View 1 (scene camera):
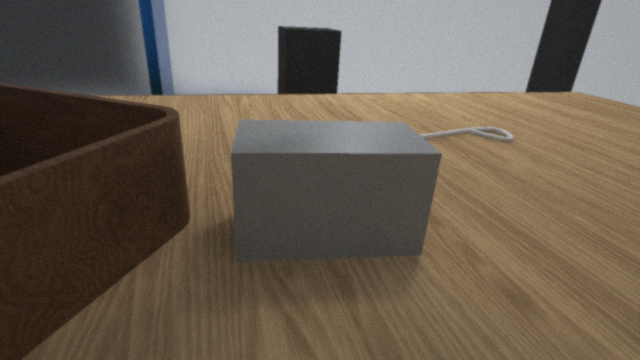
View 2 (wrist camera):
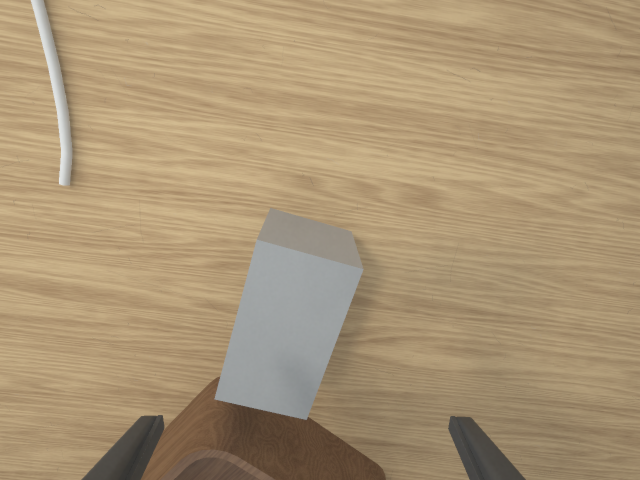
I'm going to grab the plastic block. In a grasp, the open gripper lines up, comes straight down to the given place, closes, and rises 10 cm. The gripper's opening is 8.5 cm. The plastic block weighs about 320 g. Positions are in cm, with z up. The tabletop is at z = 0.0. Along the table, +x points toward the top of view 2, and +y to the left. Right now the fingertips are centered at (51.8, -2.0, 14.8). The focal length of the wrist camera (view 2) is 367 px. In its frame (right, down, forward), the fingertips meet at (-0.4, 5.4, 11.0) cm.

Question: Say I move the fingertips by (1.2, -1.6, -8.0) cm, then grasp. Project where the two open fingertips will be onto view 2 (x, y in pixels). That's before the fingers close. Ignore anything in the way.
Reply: (255, 271) and (427, 274)

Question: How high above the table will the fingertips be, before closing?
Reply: 6.8 cm

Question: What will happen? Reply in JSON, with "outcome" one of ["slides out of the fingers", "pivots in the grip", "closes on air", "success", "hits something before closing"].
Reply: {"outcome": "closes on air"}
